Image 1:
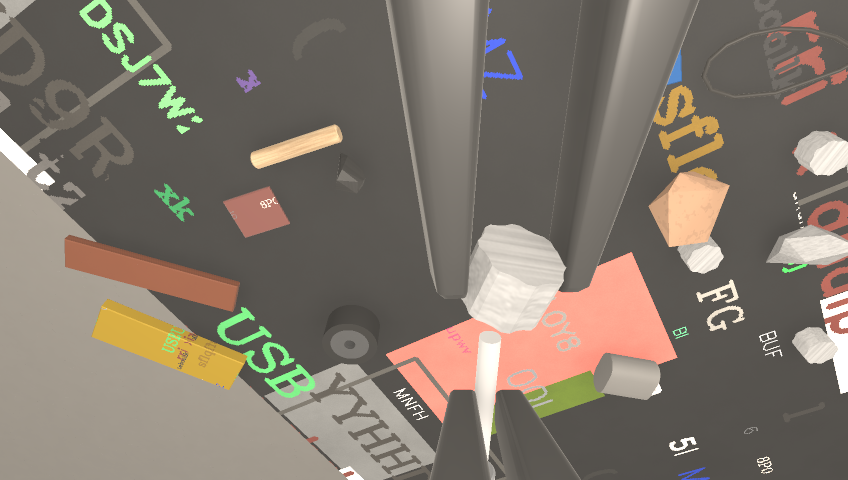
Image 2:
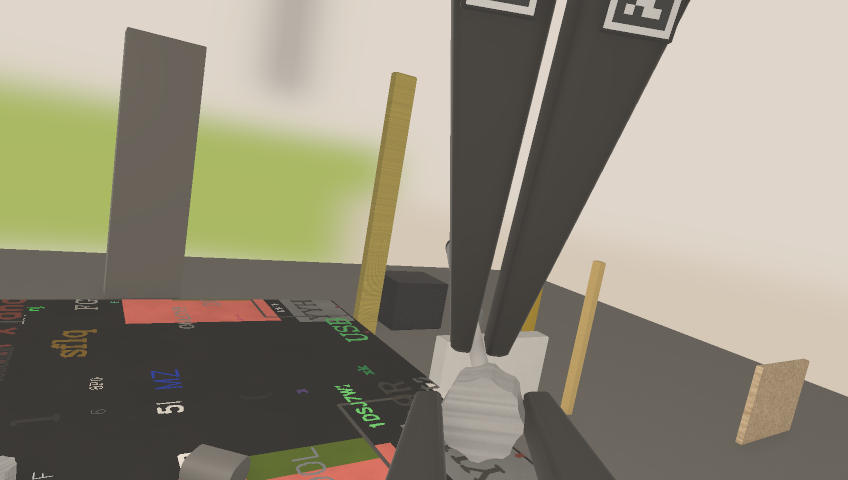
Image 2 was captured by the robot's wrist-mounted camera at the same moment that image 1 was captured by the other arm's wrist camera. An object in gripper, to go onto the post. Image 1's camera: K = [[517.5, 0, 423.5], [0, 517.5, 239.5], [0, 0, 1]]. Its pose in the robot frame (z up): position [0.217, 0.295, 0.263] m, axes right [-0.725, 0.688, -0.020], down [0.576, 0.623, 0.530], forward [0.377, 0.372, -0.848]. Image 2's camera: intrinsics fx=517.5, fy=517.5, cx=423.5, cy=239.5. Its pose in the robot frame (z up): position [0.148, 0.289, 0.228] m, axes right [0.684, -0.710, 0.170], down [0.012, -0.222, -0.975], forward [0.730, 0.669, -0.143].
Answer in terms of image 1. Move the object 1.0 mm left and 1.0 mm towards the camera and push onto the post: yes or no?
No. That move goes the wrong way. Swing the object's back end 17 degrees left and 10 degrees away from the camera, pivoting on its leading end. Shift the object 1.0 mm left and 1.0 mm away from the camera. Then push it straight on.
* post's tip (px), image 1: (490,337)
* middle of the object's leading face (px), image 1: (498,300)
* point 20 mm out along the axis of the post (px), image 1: (497,261)
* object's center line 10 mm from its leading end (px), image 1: (515,267)
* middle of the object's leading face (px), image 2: (486,400)
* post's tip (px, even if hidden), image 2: (483,382)
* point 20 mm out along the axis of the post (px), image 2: (493,426)
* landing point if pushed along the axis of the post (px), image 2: (481,378)
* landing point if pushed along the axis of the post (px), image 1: (494,340)
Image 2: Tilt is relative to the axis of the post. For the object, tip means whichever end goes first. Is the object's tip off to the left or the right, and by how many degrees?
The right, 9°
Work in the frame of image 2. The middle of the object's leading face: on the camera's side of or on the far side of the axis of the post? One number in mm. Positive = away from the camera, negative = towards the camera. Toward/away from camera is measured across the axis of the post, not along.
-1.4
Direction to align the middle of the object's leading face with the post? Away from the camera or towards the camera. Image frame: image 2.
away
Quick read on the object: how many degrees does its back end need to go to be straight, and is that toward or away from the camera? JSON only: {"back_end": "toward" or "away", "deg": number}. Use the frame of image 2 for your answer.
{"back_end": "away", "deg": 17}
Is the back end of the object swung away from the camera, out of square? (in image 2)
No
